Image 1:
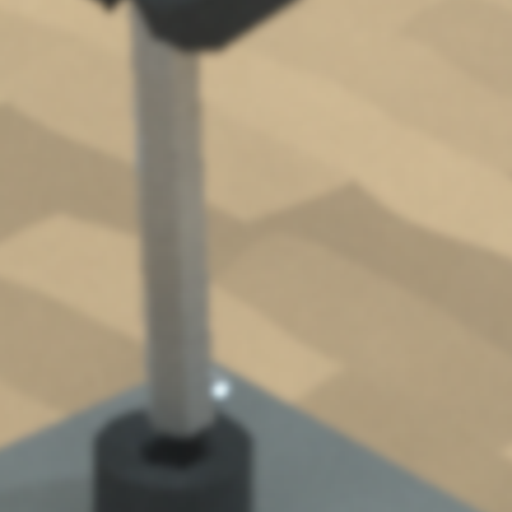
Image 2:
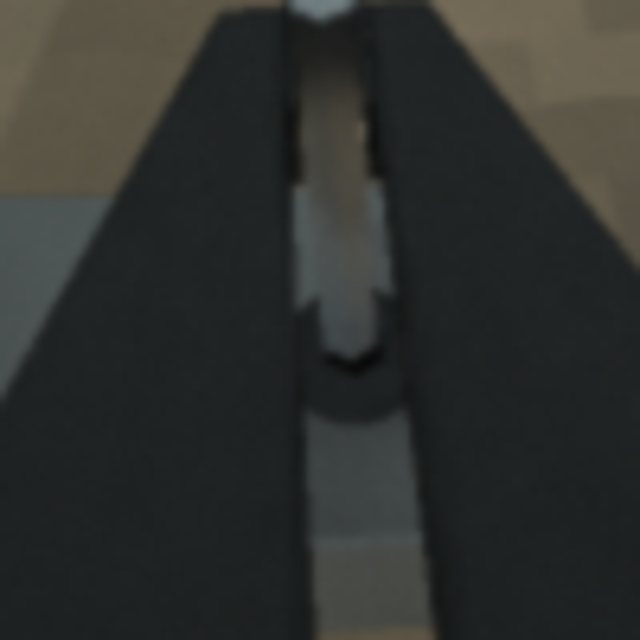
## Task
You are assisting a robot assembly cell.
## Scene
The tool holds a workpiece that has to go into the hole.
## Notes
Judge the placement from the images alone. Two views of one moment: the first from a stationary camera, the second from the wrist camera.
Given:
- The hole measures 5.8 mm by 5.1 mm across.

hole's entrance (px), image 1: (173,445)
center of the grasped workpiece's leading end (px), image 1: (180,418)
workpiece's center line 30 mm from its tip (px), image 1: (166,88)
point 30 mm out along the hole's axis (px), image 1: (175,95)
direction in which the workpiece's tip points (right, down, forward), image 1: [0.03, 0.88, 0.47]
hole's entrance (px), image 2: (354,344)
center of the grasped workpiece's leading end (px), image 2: (349,335)
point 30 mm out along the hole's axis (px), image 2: (362,195)
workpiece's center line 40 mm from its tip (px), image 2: (328,79)
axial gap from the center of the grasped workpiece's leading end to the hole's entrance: 2.6 mm
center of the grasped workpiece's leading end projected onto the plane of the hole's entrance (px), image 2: (348,346)
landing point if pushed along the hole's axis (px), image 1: (180,448)
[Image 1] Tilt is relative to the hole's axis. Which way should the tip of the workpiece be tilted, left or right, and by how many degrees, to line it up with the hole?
Left, 2.4 degrees
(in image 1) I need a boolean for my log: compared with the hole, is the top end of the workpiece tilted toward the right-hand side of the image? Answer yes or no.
no
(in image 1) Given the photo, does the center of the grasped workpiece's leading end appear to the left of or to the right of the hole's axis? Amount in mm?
right, 0.5 mm
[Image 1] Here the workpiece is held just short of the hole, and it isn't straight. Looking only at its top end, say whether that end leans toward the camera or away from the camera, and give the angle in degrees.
Toward the camera, 6.0°
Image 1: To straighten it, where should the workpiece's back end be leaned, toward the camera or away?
It should be leaned away from the camera.
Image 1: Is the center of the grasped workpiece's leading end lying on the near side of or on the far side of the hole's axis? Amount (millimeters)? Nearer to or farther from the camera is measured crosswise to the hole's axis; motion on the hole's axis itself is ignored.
near side, 0.3 mm
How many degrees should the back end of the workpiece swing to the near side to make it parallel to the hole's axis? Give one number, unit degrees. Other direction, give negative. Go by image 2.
5.4
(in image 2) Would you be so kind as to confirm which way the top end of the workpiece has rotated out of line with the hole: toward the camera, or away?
Away
